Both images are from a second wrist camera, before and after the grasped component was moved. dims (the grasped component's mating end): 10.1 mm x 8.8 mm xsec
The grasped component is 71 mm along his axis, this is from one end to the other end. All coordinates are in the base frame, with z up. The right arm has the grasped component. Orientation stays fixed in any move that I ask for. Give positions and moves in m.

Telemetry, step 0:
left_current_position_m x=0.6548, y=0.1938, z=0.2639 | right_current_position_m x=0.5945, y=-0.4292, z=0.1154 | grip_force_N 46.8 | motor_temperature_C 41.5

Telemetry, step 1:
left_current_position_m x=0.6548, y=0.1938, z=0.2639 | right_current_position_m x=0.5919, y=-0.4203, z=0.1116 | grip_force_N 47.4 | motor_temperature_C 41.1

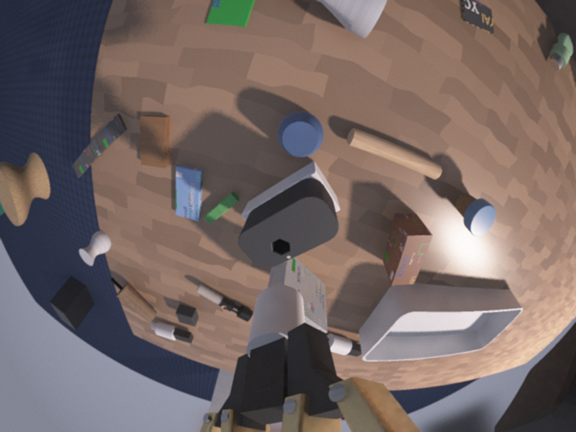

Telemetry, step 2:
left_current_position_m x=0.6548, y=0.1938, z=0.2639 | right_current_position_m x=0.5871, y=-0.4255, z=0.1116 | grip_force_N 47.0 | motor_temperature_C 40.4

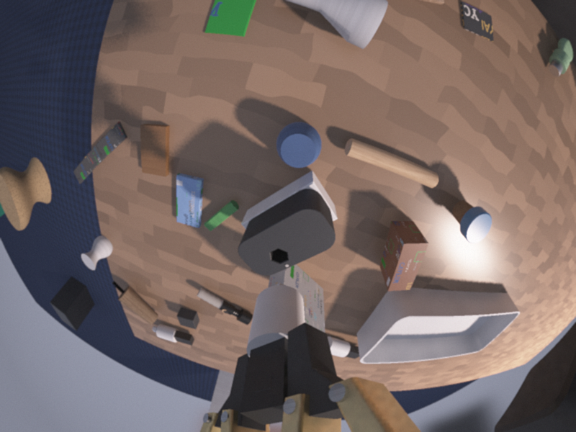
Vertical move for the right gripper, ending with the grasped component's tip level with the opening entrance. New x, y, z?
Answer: x=0.5871, y=-0.4255, z=0.0899
